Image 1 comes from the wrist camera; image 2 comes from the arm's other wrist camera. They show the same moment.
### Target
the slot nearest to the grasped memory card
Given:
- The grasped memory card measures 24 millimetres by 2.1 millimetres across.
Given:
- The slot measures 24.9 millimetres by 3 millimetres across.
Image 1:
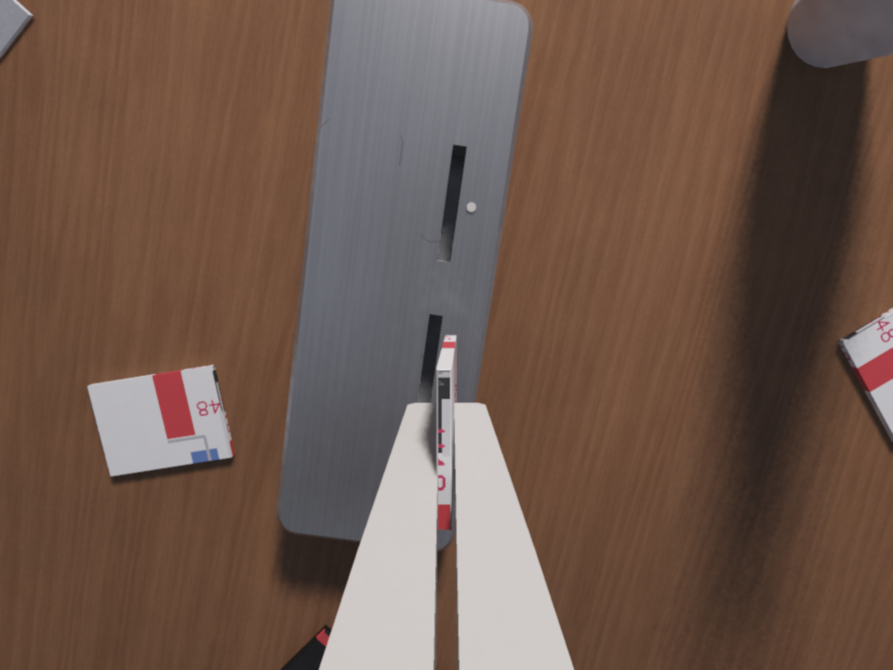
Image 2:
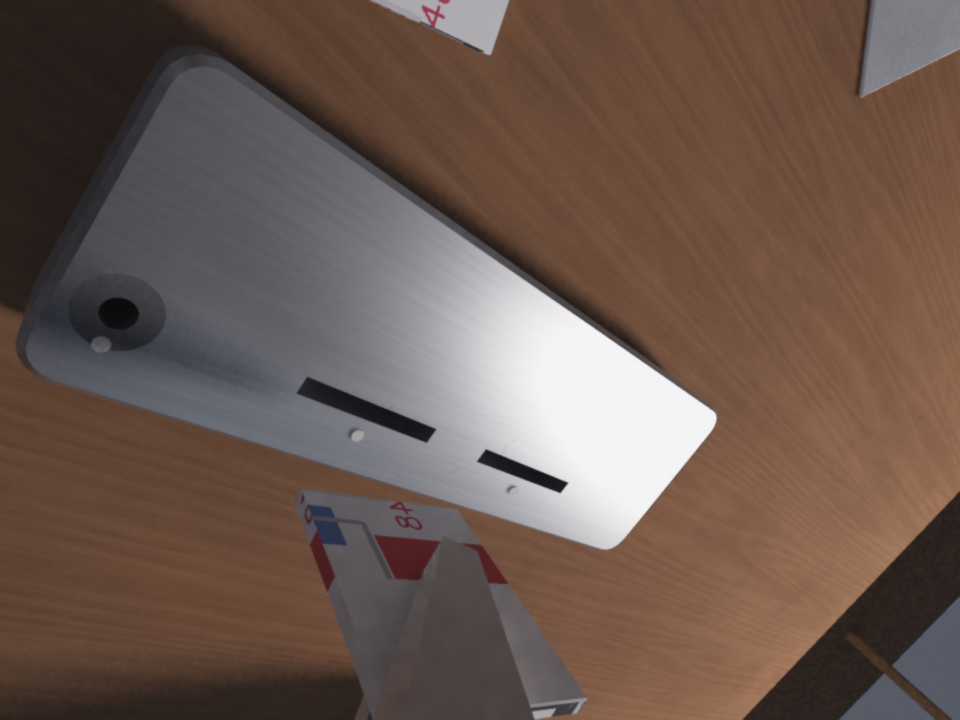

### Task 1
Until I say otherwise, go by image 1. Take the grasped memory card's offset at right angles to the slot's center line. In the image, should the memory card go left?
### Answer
Yes
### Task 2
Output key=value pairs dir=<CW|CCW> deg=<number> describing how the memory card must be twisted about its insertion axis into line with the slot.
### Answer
dir=CW deg=8.1
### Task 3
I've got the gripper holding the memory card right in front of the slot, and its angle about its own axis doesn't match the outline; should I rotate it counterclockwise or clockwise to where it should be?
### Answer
Rotate it 8.1° clockwise.
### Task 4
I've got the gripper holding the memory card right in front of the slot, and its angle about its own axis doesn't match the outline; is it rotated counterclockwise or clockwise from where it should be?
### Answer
It's rotated 8.1° counterclockwise from where it should be.
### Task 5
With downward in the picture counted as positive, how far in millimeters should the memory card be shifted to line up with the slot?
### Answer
-2 mm
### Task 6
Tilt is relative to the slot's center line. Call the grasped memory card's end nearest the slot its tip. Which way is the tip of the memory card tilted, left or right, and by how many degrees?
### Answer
Right, 2.6 degrees
